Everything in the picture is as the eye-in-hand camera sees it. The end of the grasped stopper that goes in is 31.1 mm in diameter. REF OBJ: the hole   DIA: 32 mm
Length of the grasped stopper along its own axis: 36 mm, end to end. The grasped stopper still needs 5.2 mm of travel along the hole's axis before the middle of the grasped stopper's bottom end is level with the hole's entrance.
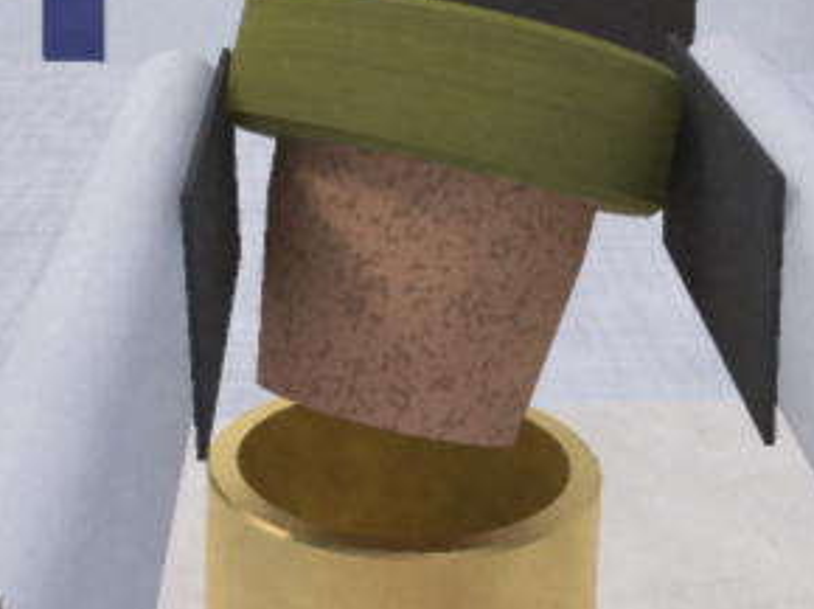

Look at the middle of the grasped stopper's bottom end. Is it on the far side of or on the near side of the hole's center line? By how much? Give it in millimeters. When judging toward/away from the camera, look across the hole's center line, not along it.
near side, 1.6 mm

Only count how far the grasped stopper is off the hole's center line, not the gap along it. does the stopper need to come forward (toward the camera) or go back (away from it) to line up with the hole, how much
back, 1.6 mm

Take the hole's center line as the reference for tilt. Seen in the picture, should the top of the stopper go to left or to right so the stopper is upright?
left

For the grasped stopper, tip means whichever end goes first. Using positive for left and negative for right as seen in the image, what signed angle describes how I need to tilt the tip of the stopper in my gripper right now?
-11°

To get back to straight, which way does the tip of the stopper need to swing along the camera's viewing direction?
Away from the camera

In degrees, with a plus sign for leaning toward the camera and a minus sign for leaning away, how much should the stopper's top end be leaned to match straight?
+16°

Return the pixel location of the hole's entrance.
(403, 456)

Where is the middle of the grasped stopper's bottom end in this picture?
(384, 410)

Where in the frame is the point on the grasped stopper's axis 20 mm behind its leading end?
(429, 201)

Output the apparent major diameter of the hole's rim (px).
333 px

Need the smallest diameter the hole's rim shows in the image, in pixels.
148 px

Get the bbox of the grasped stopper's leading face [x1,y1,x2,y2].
[256, 377, 514, 446]

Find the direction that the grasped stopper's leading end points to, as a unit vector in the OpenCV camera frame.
[-0.22, 0.96, -0.15]

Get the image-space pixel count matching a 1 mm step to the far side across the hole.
4.6

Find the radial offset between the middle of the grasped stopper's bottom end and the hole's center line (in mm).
2.4 mm
